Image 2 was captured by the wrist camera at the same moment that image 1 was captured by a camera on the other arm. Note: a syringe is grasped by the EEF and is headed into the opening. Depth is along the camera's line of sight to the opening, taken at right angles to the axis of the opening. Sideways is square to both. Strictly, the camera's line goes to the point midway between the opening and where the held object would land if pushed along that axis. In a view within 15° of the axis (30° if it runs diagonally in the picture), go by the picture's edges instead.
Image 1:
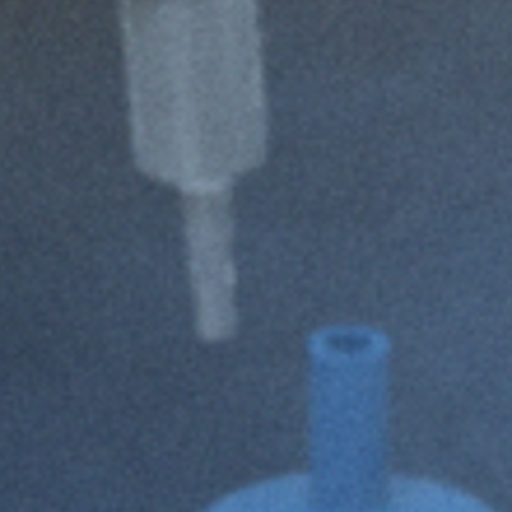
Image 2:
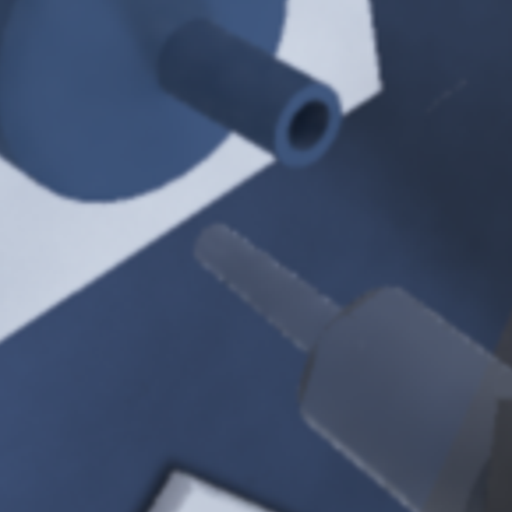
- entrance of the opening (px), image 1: (348, 343)
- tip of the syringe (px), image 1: (217, 332)
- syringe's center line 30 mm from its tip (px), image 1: (195, 87)
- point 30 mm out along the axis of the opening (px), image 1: (348, 90)
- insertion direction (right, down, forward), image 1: [0.02, 0.92, 0.39]
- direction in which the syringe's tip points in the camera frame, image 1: [0.08, 0.89, 0.44]
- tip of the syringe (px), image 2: (210, 241)
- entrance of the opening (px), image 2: (308, 125)
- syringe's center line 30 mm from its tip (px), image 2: (420, 405)
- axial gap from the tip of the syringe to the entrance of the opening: 0.3 mm
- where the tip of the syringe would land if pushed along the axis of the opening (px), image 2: (208, 240)
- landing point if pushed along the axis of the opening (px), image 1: (217, 334)
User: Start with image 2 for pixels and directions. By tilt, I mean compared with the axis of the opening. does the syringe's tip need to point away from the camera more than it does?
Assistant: yes
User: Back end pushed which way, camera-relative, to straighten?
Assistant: Toward the camera.
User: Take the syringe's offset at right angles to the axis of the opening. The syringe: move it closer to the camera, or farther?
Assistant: Farther
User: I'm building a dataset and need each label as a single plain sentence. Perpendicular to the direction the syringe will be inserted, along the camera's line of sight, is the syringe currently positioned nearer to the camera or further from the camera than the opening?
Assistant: It is positioned nearer to the camera.
